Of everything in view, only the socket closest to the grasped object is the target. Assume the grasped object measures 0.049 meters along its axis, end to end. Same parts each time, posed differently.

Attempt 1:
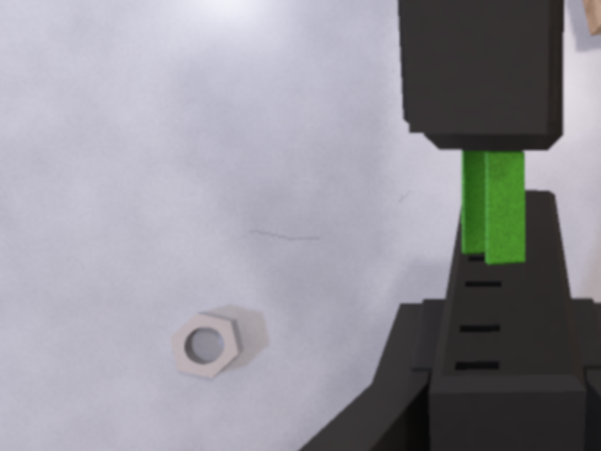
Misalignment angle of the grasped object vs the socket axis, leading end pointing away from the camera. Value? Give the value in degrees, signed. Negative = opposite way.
-16
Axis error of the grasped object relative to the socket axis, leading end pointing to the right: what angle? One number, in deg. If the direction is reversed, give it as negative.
0
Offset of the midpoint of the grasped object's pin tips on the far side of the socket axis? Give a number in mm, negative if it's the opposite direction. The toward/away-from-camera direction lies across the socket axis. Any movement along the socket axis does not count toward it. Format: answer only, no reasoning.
-0.8

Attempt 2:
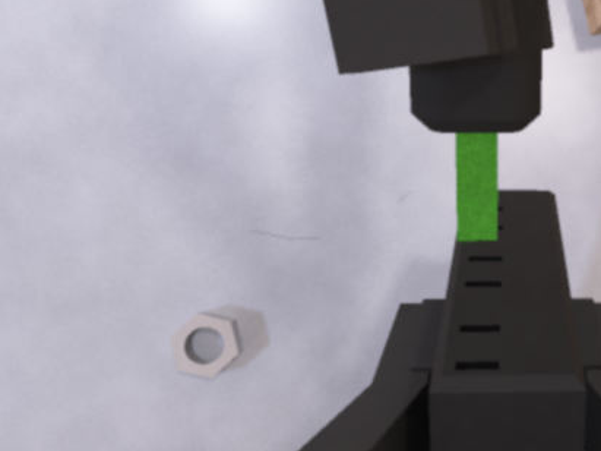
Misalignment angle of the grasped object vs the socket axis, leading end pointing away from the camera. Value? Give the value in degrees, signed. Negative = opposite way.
-1
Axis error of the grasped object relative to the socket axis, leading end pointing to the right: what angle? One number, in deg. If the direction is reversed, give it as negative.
0
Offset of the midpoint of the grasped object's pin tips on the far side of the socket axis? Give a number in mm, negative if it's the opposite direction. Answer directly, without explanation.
-1.9

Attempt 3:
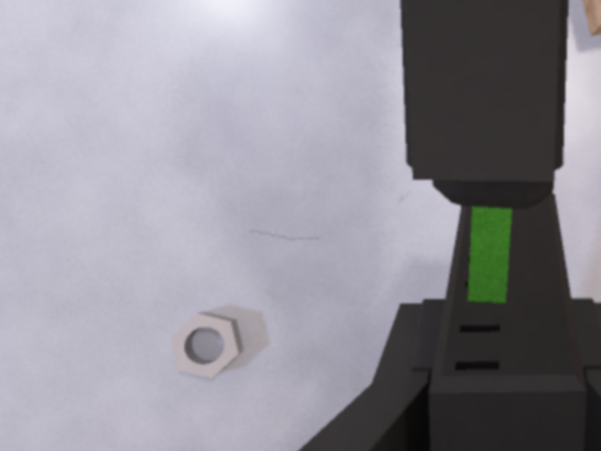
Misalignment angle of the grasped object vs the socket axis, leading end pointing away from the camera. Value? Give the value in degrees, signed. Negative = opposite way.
0
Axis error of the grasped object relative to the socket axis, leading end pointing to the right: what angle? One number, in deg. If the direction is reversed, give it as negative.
-3
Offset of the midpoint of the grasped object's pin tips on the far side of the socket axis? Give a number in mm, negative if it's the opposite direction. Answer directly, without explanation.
2.2

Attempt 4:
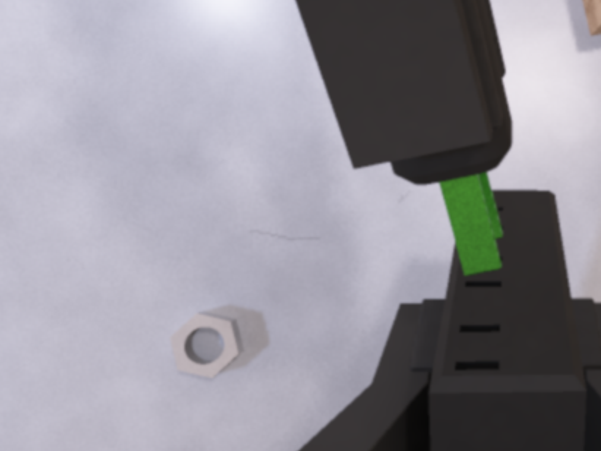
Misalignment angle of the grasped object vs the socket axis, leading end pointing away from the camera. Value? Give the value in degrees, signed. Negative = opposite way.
1
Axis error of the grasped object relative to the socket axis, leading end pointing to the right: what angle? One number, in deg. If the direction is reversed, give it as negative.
13
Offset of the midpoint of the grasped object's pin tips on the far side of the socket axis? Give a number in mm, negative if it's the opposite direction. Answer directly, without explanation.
4.6

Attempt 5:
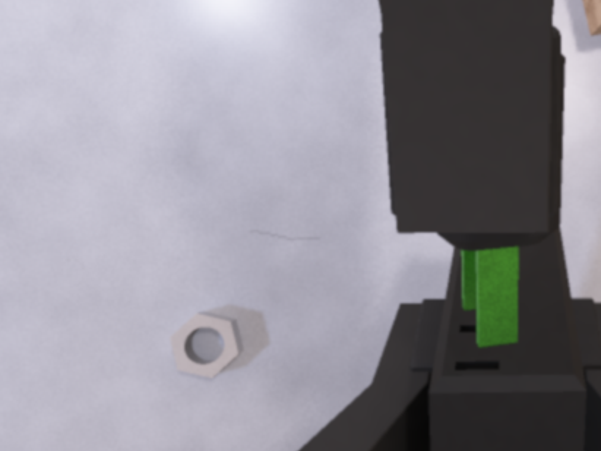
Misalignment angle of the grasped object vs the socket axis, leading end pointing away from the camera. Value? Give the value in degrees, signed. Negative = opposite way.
0
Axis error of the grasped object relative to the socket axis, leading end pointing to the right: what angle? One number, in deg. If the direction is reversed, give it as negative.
0
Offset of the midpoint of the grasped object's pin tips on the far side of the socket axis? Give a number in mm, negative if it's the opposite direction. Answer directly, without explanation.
-5.9

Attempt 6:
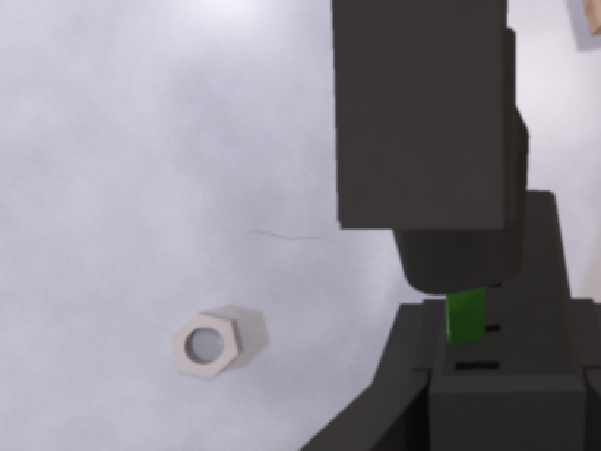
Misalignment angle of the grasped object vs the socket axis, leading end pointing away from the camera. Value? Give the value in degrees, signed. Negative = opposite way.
23
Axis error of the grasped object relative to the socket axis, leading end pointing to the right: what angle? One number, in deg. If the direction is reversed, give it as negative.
1
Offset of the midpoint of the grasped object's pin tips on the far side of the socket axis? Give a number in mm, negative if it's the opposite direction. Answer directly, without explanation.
6.3

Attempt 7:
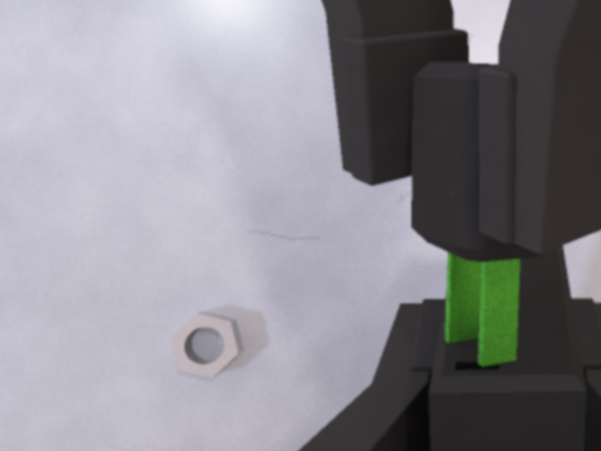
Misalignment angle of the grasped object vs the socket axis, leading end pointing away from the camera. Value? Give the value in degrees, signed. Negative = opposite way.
-12
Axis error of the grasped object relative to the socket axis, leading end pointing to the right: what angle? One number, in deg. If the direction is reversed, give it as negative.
-2
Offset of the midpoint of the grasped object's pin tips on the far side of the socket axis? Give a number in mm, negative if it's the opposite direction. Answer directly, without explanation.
-4.6

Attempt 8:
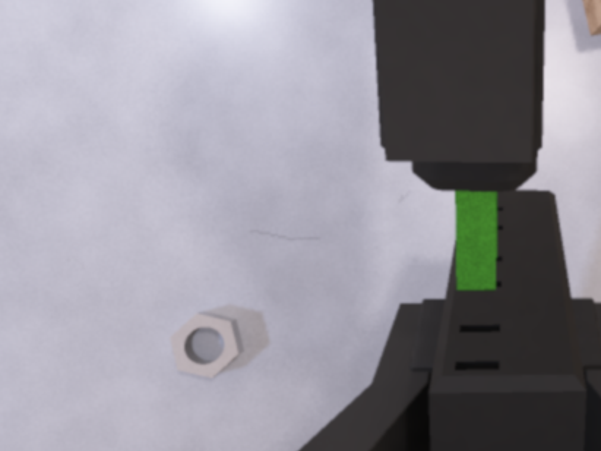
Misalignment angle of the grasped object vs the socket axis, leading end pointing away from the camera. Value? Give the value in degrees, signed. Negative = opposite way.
0
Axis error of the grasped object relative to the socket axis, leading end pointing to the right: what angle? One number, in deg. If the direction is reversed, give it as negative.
0
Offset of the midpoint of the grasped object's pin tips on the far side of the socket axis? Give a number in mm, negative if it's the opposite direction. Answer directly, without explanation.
0.0
